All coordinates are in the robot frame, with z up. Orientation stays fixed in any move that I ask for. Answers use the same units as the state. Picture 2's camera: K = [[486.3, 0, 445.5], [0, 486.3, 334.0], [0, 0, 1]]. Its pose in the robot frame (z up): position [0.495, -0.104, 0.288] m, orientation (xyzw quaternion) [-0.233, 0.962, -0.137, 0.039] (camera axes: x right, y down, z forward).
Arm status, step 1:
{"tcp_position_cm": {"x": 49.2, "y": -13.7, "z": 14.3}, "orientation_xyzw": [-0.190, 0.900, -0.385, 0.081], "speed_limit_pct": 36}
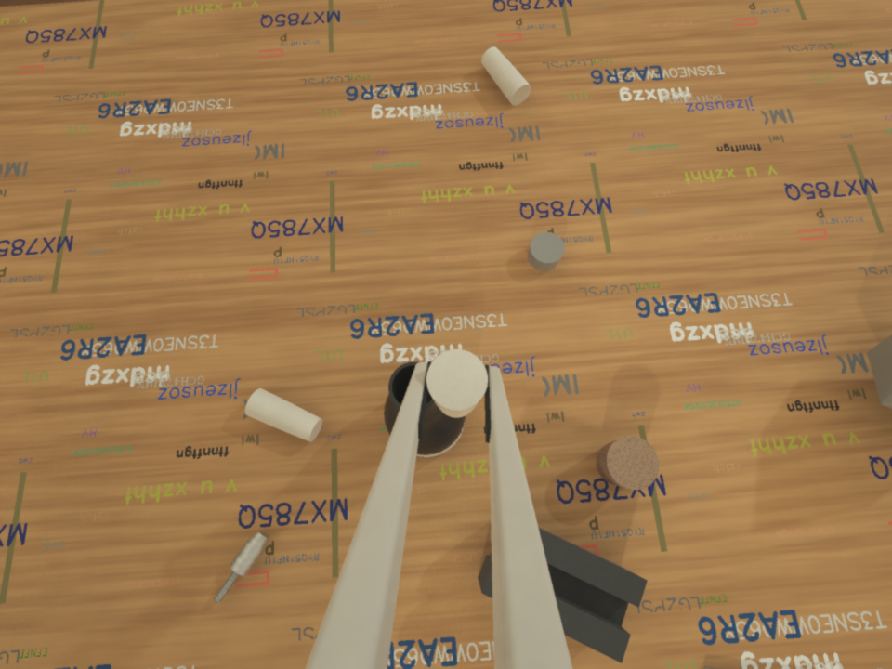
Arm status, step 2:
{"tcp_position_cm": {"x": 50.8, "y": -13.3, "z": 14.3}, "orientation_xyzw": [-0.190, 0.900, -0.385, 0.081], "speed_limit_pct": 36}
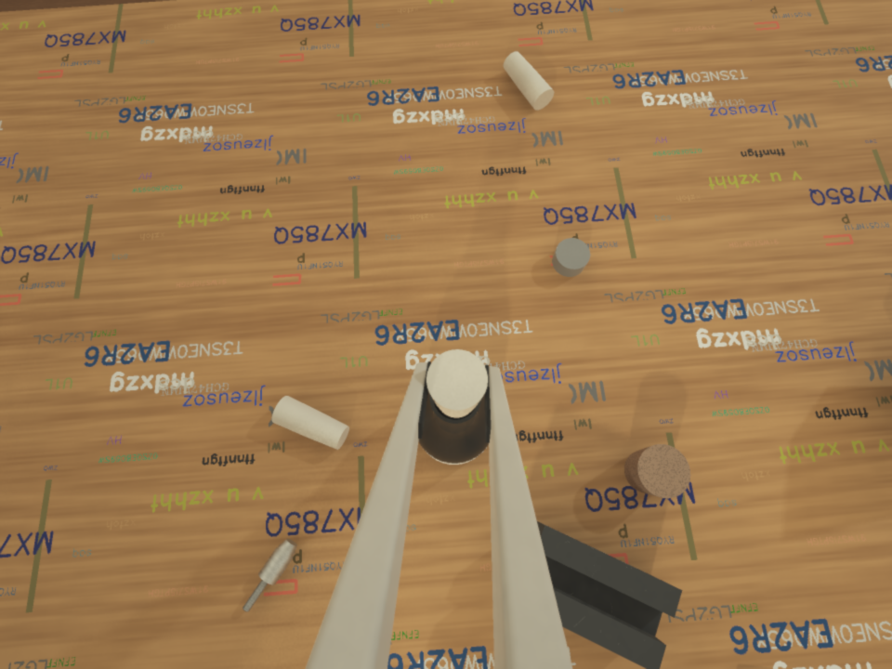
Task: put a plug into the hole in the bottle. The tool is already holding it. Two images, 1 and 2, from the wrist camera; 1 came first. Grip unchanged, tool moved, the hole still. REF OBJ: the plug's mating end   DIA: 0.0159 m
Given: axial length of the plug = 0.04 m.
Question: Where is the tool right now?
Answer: {"x": 50.8, "y": -13.3, "z": 14.3}

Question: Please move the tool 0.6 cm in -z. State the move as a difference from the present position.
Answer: {"x": 0.0, "y": 0.0, "z": -0.6}
